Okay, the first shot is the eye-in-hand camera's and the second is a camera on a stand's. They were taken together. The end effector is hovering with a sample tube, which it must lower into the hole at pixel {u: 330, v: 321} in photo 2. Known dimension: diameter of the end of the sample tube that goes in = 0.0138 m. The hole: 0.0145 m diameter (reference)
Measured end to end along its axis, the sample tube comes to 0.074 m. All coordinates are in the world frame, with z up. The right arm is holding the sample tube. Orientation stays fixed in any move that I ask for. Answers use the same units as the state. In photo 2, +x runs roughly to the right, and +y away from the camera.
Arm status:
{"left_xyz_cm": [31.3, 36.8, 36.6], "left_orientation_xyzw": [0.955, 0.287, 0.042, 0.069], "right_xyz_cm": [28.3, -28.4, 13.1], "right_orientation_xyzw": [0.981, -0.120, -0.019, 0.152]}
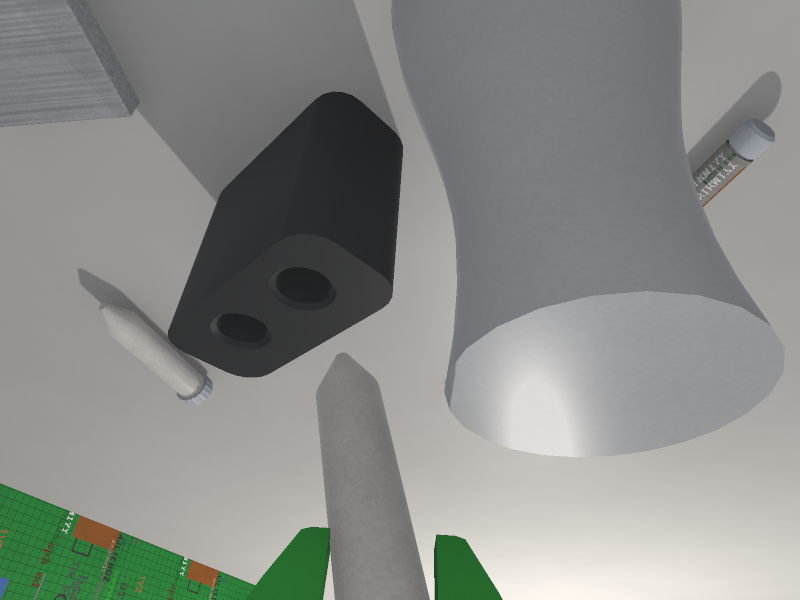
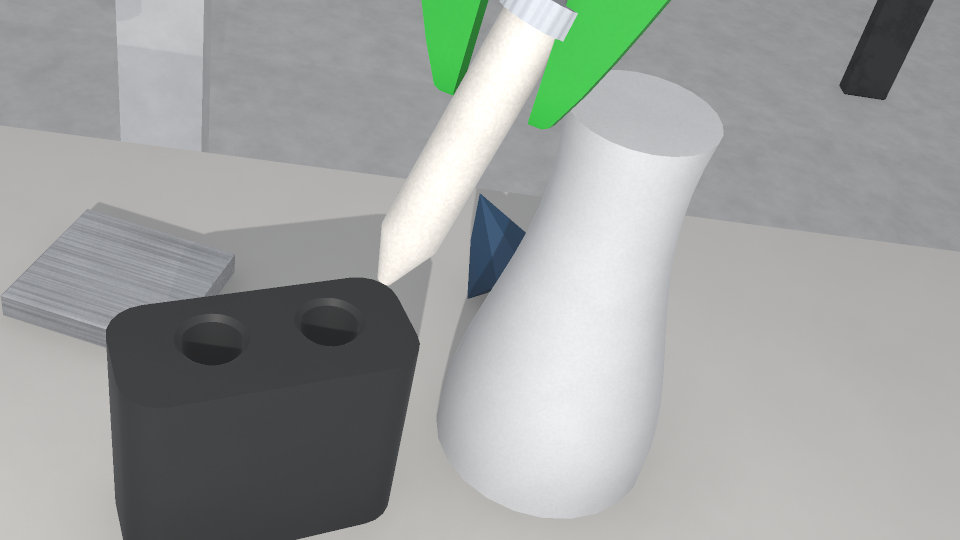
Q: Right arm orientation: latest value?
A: [0.981, -0.120, -0.019, 0.152]
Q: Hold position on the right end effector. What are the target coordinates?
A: [28.3, -28.4, 13.1]
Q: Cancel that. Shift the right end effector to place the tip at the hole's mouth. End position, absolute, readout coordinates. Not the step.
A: [27.1, -28.1, 11.2]
